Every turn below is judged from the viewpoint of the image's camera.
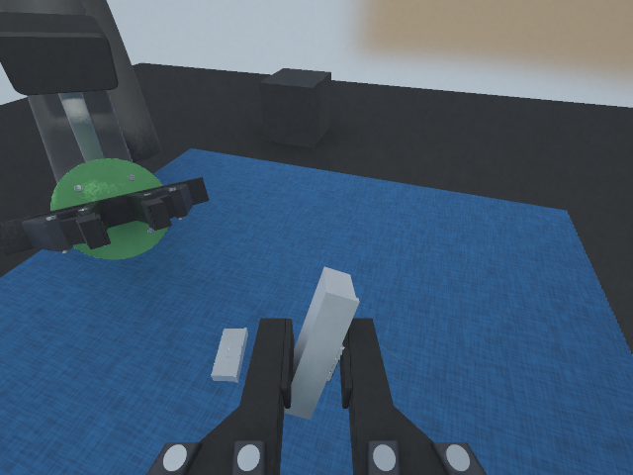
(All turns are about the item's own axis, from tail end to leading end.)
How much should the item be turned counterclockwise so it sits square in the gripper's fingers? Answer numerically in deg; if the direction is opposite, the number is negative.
18
